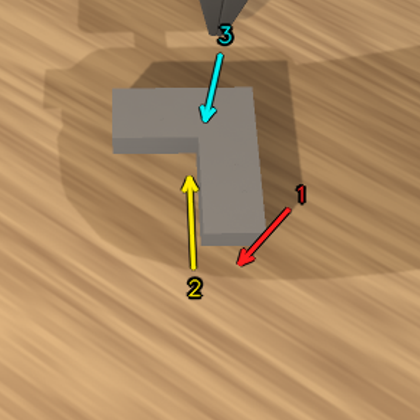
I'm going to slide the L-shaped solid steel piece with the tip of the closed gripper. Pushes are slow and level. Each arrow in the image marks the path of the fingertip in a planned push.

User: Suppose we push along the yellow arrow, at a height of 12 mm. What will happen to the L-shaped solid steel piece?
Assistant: It slides along with almost no turn.
